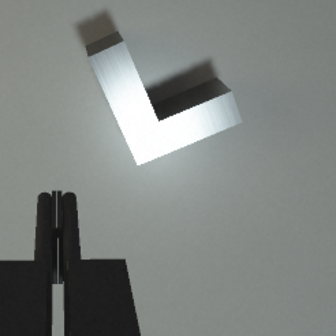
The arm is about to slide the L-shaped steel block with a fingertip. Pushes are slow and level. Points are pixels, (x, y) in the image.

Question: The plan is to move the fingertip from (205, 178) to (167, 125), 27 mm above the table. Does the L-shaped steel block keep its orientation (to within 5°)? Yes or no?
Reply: Yes
